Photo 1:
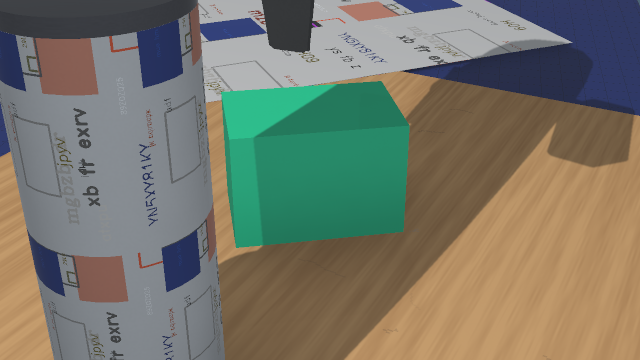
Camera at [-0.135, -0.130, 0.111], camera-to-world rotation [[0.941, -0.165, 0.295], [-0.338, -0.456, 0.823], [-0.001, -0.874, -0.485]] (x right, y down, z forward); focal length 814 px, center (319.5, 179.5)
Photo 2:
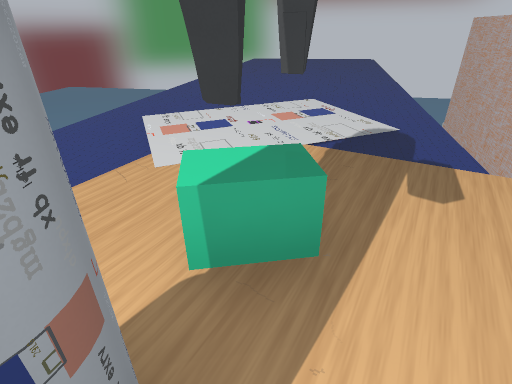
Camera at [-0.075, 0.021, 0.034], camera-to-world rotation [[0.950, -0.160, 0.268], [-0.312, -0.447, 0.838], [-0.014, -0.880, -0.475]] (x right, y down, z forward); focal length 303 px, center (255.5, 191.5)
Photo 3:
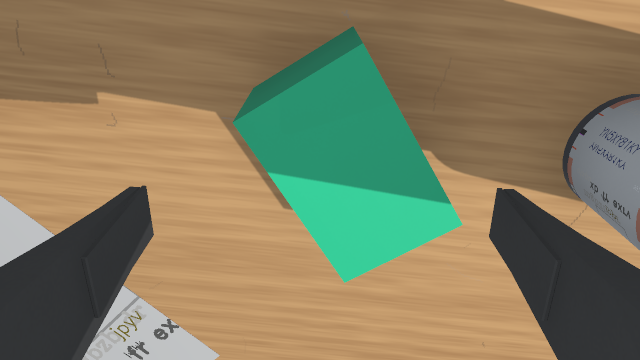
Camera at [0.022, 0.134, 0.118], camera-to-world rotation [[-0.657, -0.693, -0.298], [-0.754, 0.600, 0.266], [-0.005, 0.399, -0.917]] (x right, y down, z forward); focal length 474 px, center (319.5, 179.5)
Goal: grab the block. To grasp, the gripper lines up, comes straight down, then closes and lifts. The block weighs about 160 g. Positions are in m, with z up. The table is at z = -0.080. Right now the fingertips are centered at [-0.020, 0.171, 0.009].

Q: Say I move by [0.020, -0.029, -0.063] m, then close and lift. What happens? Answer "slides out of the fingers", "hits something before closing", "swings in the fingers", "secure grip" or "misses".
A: slides out of the fingers

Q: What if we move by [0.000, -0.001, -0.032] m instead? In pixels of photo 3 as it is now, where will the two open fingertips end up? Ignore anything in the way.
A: [186, 162] and [463, 164]

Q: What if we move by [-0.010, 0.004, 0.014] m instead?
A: [152, 276] and [520, 279]
